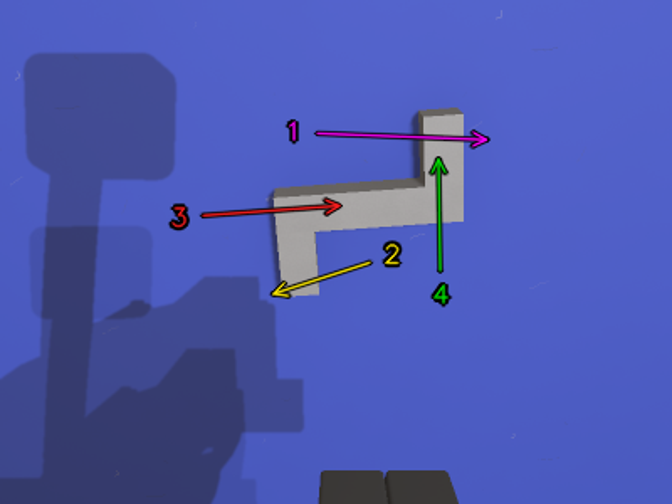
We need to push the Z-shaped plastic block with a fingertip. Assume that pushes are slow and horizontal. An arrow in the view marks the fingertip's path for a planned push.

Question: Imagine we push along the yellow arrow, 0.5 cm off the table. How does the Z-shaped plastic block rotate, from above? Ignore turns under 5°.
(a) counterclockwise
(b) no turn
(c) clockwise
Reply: c
